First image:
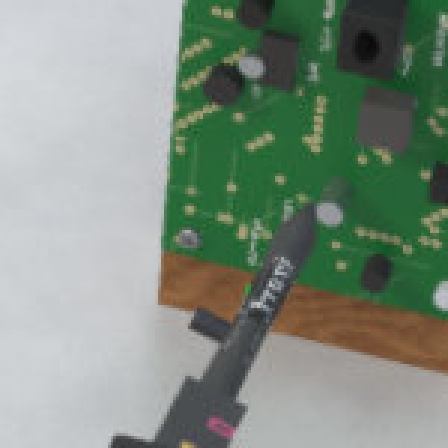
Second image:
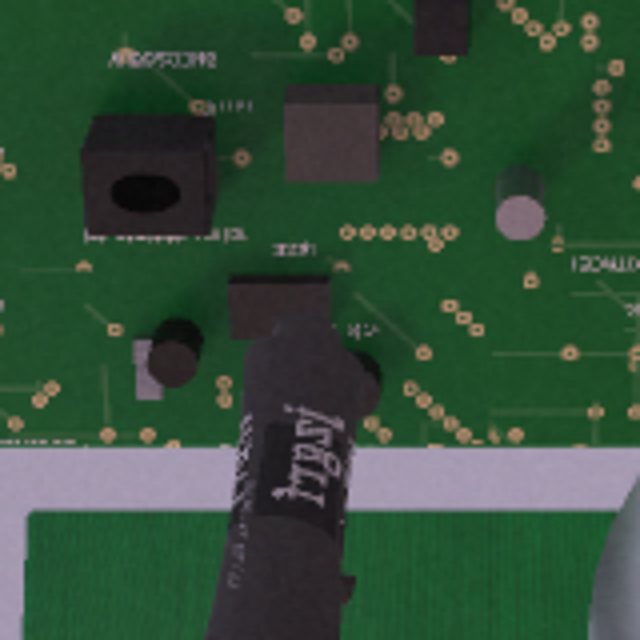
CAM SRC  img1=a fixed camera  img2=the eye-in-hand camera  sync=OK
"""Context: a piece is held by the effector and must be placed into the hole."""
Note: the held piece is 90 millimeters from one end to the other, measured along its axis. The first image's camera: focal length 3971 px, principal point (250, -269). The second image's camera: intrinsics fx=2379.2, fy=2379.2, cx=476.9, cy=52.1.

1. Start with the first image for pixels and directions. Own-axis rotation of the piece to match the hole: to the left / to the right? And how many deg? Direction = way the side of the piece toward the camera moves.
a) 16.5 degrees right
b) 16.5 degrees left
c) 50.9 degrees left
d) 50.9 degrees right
b

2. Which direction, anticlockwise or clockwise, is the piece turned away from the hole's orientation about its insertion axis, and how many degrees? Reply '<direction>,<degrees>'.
clockwise,16.5

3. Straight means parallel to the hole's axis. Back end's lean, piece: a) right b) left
b

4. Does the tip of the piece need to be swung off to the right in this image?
No.

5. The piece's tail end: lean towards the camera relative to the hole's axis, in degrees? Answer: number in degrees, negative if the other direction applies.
-0.9

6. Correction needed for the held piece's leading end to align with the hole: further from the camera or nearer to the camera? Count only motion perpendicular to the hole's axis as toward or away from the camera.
nearer

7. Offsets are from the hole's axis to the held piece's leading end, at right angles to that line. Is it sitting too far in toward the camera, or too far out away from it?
Too far out away from it
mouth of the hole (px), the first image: (366, 47)
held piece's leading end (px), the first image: (308, 212)
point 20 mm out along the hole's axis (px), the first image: (337, 115)
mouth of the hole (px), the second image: (145, 193)
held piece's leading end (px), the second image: (310, 324)
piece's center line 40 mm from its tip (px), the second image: (279, 595)
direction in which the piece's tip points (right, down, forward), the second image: [-0.01, -0.40, 0.92]
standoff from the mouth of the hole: 24 mm
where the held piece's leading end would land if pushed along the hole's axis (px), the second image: (326, 212)
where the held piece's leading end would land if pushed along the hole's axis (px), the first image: (344, 129)

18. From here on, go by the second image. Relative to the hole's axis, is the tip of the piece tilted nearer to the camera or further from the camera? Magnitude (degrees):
nearer, 2.4 degrees

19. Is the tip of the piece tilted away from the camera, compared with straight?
No
